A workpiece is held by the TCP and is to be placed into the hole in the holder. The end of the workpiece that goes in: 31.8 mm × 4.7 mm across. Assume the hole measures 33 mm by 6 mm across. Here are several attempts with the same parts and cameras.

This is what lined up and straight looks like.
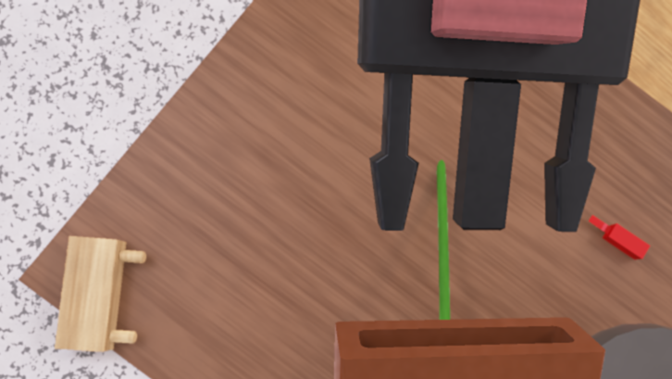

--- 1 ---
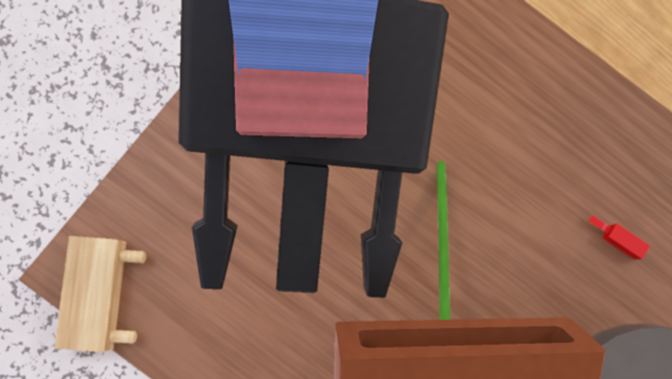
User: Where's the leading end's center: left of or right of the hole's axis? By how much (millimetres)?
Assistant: 27 mm left
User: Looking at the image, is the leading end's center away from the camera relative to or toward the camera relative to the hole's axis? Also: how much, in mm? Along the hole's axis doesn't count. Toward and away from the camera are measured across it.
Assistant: 5 mm away
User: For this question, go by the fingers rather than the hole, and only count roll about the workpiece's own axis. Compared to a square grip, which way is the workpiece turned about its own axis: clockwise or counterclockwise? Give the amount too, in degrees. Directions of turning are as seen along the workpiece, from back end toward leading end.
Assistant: 1° clockwise
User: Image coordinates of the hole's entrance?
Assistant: (467, 336)
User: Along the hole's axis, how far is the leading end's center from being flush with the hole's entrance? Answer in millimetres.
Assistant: 4 mm

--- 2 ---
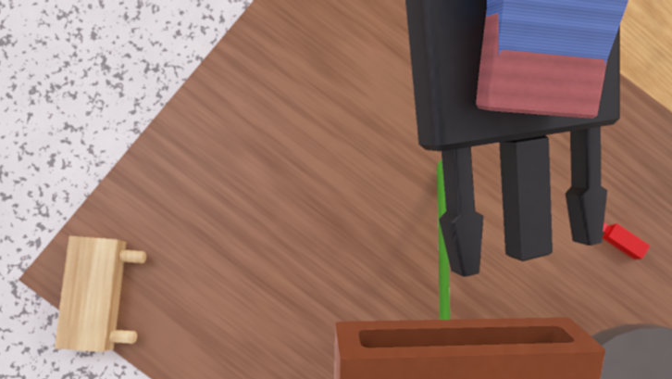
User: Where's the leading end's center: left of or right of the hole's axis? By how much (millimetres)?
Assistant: 8 mm right
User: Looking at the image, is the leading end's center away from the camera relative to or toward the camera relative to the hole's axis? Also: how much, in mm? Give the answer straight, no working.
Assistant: 17 mm away
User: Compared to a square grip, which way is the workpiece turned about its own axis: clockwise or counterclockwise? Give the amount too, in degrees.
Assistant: 15° counterclockwise
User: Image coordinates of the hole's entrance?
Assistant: (467, 336)
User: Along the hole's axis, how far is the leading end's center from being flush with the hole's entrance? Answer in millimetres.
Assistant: 9 mm

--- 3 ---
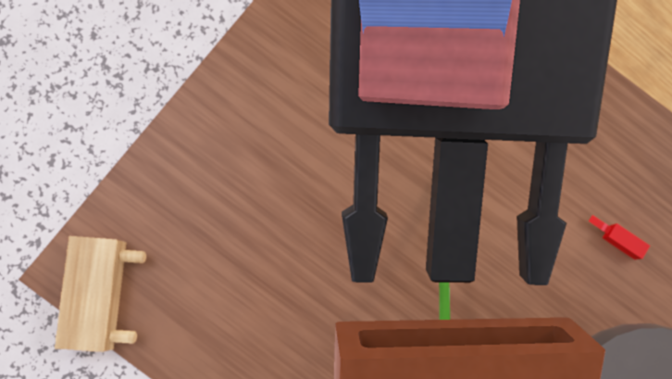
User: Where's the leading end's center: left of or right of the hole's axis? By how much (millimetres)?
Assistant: 3 mm left
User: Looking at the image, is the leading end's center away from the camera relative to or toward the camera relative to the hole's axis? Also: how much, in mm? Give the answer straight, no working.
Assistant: 1 mm toward
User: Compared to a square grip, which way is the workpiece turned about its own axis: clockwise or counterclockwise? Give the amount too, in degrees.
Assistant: 23° counterclockwise
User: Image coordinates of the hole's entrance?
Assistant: (467, 336)
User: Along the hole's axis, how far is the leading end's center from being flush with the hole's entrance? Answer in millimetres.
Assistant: 9 mm

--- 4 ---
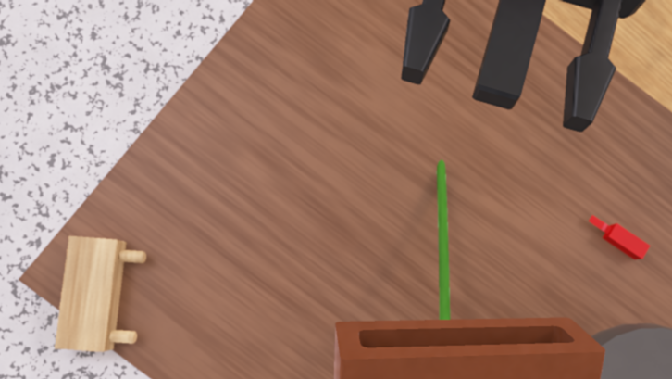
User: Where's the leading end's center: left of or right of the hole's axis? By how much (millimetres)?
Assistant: 1 mm right
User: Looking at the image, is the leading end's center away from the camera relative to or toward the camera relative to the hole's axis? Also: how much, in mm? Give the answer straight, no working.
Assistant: 8 mm away
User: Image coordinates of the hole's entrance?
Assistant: (467, 336)
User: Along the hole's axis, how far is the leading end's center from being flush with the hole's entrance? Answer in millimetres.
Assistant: 35 mm

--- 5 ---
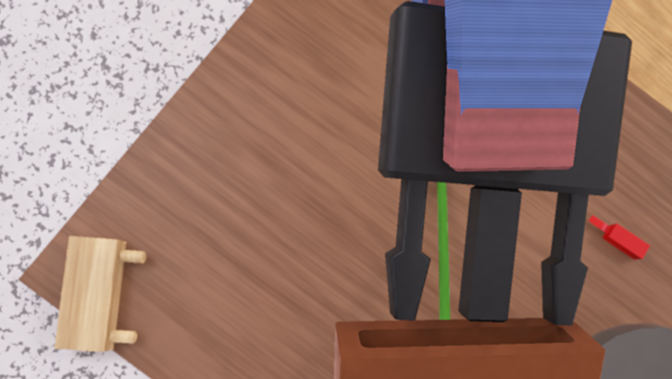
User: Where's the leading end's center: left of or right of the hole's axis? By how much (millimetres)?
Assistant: 2 mm right
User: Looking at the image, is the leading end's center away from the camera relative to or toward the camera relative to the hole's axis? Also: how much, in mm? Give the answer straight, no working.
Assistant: 2 mm away
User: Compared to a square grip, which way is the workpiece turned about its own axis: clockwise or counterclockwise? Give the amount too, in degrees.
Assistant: 1° counterclockwise
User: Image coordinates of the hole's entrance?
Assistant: (467, 336)
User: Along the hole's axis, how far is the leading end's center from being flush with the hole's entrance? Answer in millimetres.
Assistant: 2 mm

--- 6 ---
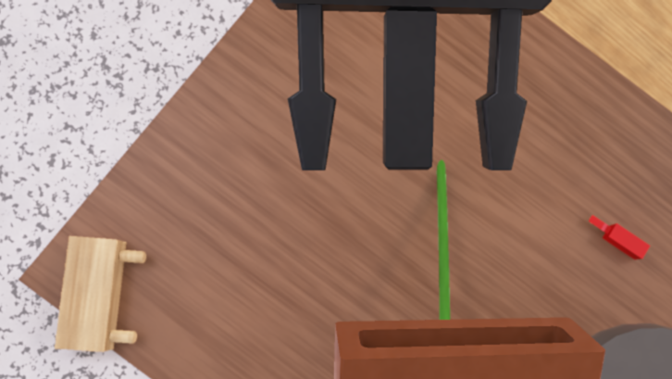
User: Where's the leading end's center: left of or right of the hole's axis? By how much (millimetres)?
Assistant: 11 mm left
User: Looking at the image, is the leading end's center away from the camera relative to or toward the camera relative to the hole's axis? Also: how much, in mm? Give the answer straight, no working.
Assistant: 2 mm toward
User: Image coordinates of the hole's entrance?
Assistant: (467, 336)
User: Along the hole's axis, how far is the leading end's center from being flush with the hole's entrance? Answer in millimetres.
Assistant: 25 mm

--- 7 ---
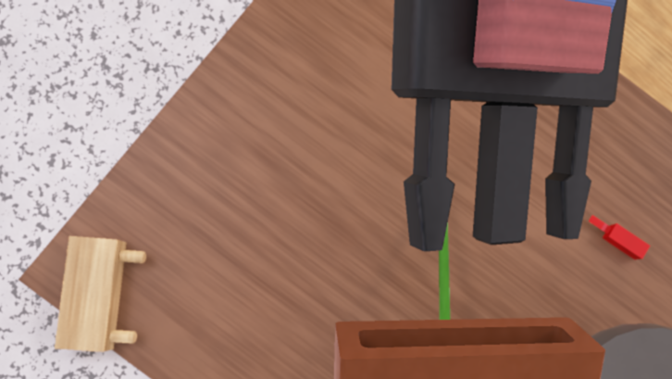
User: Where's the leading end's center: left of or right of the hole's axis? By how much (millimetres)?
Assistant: 3 mm right
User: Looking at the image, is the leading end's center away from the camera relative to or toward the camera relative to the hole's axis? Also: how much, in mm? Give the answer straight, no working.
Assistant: 5 mm away
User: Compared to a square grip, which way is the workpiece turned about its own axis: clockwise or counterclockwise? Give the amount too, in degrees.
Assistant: 0°
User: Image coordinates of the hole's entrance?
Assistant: (467, 336)
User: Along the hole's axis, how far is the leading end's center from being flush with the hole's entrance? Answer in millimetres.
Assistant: 14 mm
